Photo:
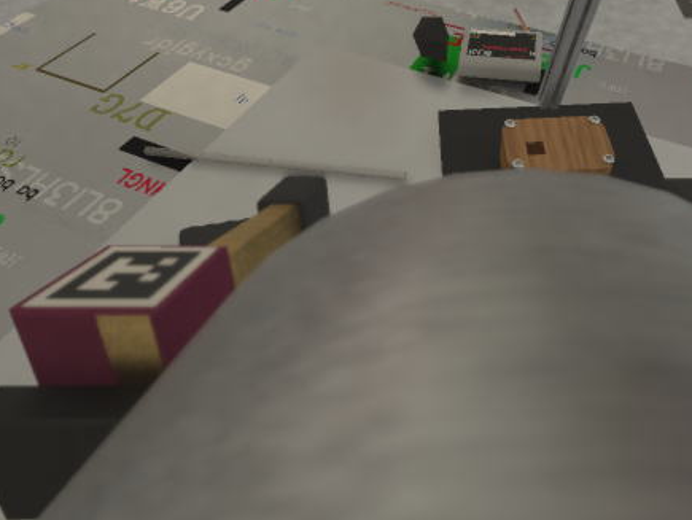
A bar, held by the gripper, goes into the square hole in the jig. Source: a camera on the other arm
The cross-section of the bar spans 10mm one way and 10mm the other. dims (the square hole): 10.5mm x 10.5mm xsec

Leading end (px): x=547, y=102
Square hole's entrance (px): x=535, y=147
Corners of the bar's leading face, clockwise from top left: x=537, y=96, x=554, y=96, x=558, y=109, x=540, y=109
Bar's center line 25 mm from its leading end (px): x=560, y=67
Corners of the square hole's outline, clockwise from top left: x=525, y=141, x=542, y=140, x=545, y=153, x=528, y=154
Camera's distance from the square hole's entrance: 29.3 cm
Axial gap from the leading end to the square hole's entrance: 29.5 mm
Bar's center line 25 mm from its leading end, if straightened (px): x=554, y=64
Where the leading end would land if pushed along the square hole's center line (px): x=541, y=141
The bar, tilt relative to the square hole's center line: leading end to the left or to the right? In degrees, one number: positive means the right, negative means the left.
-7.6
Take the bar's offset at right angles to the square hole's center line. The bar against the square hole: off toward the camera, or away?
away
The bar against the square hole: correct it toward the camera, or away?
toward the camera
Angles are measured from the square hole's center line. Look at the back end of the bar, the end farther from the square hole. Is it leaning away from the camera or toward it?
Toward it
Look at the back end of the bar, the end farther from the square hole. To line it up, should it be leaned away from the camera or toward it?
Away
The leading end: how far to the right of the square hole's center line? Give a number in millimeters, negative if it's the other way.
2.7
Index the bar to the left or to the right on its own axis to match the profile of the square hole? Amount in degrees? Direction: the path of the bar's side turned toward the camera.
Hard to tell from this view: probably between 28.0° left and 3.0° right. A closer look or another angle would help.
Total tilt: 8.1°
